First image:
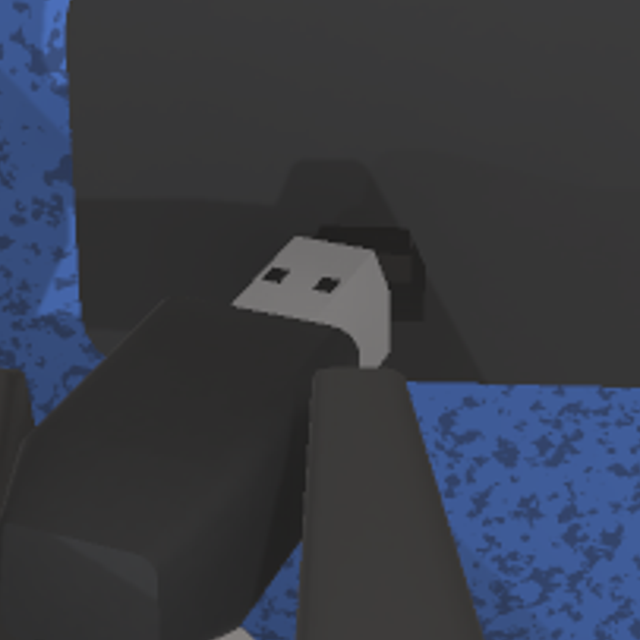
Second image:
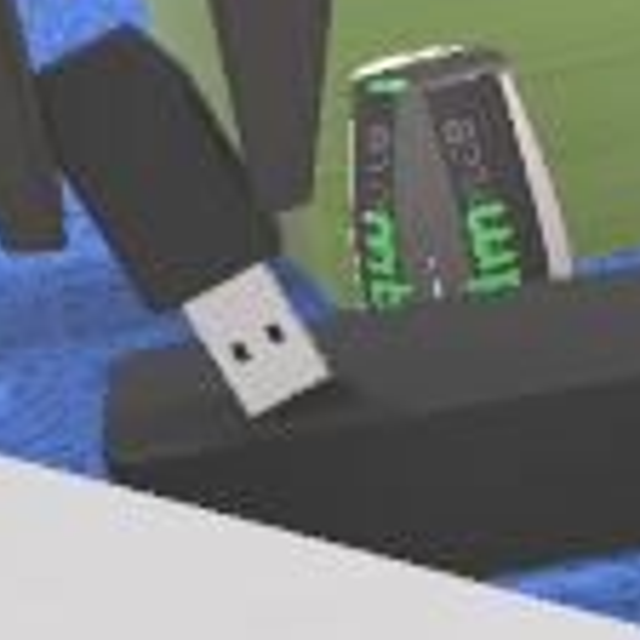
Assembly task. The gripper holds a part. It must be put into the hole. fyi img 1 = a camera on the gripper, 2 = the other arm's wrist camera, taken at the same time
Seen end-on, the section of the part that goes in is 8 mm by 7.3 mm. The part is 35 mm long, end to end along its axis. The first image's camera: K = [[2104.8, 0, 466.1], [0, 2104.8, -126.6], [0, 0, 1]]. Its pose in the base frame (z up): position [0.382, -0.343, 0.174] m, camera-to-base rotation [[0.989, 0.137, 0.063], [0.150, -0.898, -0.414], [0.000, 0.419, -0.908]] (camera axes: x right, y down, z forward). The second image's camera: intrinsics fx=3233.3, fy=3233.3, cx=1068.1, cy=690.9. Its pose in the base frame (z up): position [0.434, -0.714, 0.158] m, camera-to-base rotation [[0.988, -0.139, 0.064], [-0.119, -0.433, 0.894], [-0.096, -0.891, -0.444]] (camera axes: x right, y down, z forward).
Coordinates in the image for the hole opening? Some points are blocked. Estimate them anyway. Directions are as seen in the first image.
(363, 274)
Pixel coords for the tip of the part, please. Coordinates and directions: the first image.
(335, 290)
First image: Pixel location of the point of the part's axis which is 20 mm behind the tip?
(203, 446)
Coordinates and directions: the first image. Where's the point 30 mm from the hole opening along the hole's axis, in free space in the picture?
(338, 599)
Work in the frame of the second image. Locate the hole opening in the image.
(313, 398)
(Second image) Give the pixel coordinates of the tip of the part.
(290, 388)
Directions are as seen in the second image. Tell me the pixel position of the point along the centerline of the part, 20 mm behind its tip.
(172, 197)
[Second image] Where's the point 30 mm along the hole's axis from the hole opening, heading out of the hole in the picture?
(245, 81)
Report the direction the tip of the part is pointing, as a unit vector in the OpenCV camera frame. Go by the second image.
[0.44, 0.82, 0.37]
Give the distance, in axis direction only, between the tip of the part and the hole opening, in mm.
1.5
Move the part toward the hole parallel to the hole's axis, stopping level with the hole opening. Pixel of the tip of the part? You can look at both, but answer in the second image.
(293, 403)
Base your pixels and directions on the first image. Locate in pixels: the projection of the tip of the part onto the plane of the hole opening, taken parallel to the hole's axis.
(336, 277)
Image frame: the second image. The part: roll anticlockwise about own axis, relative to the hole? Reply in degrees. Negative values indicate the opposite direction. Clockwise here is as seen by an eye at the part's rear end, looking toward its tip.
2
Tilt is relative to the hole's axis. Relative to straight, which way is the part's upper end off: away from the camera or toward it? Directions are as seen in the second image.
Its upper end is off away from the camera.
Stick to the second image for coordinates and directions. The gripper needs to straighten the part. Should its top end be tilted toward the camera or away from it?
toward
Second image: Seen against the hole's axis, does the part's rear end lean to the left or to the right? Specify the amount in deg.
19 deg left
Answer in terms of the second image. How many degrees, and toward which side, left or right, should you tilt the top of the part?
19 degrees, right
